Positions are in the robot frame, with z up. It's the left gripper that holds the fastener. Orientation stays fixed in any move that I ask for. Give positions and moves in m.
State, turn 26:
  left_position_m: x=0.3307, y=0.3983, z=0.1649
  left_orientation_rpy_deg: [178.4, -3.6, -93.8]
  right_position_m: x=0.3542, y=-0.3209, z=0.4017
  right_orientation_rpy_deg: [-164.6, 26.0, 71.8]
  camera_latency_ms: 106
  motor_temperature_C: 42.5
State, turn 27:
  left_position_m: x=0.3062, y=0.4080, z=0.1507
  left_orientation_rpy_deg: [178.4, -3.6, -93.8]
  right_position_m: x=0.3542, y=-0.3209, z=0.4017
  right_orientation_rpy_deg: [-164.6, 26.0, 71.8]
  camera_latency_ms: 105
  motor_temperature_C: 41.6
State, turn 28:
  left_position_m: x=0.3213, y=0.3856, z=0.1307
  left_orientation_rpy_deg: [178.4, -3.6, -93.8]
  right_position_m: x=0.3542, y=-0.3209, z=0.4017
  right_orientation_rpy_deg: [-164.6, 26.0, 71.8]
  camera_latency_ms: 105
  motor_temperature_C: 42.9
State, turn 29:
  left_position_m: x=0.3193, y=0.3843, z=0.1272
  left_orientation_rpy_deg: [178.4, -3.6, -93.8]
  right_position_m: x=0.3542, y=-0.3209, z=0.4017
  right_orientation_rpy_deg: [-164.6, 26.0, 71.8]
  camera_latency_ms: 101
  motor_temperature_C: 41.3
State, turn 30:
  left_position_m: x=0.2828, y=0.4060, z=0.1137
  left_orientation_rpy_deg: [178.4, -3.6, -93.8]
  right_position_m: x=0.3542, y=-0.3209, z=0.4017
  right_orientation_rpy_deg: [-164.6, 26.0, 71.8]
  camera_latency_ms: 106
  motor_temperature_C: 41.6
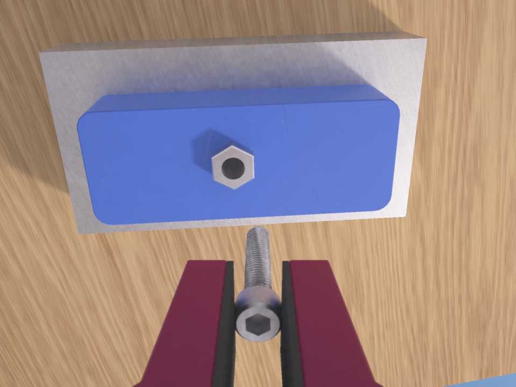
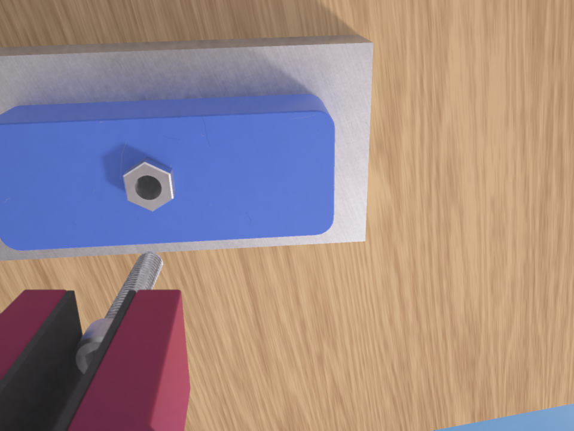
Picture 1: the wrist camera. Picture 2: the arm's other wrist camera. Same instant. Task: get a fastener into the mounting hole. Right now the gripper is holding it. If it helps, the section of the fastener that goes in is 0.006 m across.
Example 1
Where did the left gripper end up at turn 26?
x=0.3307, y=0.3983, z=0.1649
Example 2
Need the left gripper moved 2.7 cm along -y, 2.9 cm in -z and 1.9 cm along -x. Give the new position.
x=0.2638, y=0.3790, z=0.0847
